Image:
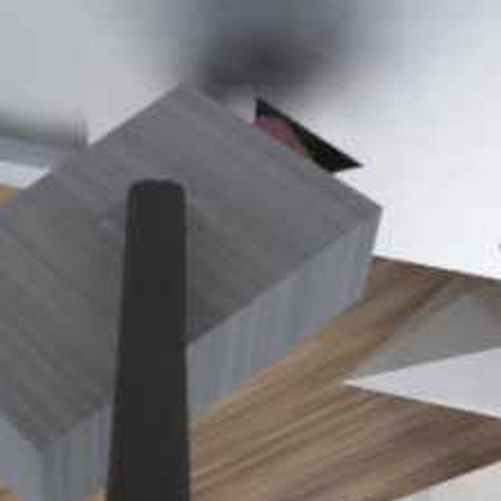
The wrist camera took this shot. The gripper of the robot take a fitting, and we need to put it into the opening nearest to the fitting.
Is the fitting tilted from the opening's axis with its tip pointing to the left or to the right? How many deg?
31° right
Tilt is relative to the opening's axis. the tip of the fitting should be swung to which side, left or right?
left
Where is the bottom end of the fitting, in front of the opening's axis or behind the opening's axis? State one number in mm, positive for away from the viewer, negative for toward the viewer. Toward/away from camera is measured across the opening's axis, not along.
-6
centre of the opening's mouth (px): [289, 153]
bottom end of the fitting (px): [297, 166]
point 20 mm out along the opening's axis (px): [268, 241]
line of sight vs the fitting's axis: 51°
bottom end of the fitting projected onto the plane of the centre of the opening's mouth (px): [306, 126]
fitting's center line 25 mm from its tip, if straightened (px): [269, 292]
